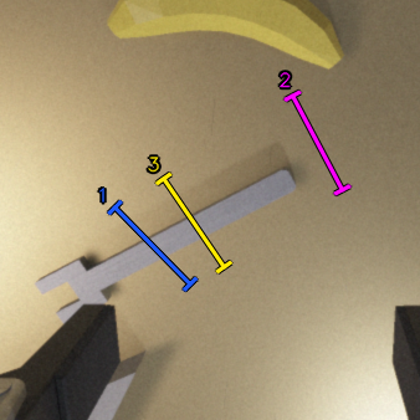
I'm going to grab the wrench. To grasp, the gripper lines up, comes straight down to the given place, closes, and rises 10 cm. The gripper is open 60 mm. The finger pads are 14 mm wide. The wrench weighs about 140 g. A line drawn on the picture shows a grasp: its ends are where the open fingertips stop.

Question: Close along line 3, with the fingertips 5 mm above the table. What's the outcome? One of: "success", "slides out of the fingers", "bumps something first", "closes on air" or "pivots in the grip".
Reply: success
